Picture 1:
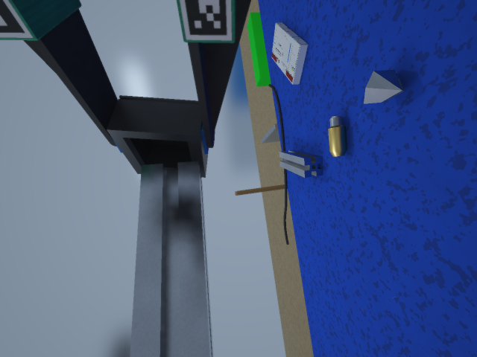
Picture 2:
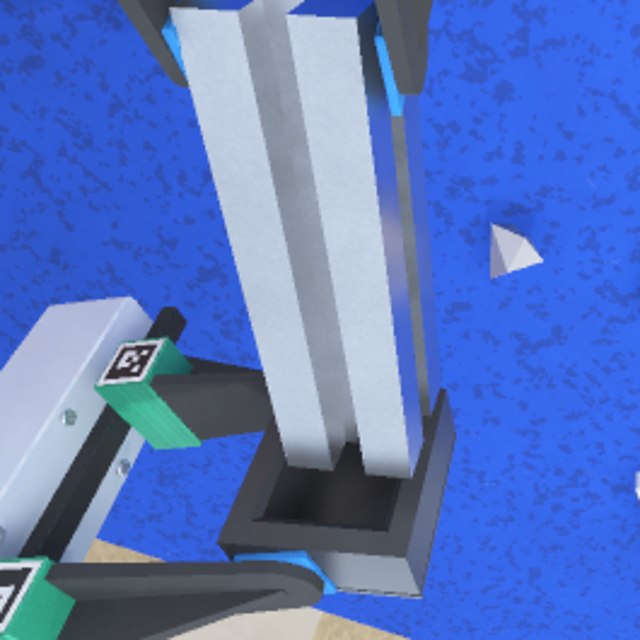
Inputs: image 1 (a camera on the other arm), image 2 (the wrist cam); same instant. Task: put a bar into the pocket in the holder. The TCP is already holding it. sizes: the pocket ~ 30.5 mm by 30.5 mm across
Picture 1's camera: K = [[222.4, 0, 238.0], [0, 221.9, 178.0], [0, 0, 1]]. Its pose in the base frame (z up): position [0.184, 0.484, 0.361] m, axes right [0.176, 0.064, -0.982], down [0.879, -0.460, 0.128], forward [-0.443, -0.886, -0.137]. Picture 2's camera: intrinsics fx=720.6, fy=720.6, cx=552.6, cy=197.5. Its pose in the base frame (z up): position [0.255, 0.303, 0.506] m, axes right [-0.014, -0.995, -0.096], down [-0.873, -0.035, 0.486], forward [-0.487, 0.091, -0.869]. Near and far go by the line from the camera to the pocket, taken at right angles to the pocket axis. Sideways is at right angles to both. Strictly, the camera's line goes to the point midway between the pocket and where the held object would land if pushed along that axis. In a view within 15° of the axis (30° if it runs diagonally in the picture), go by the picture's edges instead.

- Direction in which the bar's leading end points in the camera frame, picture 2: [-0.03, 0.85, 0.53]
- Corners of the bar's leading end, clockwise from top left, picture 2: [333, 373], [441, 384], [411, 479], [288, 465]
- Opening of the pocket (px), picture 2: [340, 459]
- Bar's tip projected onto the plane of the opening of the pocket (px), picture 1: [177, 164]
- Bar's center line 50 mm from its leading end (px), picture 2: [344, 266]
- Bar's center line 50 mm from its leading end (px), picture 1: [176, 262]
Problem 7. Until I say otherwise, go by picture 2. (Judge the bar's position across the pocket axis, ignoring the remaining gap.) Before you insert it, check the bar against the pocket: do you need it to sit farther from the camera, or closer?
Closer
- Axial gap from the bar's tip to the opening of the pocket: 7.4 mm
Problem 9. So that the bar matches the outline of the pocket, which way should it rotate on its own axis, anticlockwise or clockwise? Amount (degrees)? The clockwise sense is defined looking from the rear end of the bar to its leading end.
Anticlockwise, 0.4°
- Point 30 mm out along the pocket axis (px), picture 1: [153, 205]
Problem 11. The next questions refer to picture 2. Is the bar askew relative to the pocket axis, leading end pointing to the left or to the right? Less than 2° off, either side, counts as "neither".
Left
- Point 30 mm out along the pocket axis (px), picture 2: [311, 390]
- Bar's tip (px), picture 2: [369, 422]
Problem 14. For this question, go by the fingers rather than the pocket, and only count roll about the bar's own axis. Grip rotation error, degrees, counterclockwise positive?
-5.3°
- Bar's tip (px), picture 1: [175, 175]
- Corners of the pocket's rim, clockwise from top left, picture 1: [127, 140], [186, 143], [193, 171], [145, 169]
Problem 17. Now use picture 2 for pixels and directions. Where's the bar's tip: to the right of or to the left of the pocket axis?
Right
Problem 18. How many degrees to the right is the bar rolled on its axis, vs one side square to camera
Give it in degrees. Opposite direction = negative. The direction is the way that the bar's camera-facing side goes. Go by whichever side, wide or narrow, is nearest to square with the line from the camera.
-24.7
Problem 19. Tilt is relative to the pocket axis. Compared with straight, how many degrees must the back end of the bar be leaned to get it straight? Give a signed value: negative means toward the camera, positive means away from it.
-5.8°
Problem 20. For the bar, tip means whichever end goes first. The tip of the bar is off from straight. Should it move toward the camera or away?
away
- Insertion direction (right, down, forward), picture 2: [0.03, 0.76, 0.65]
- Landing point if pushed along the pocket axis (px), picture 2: [375, 438]
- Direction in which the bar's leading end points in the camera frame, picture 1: [-0.12, -0.90, 0.41]
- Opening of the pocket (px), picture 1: [164, 157]
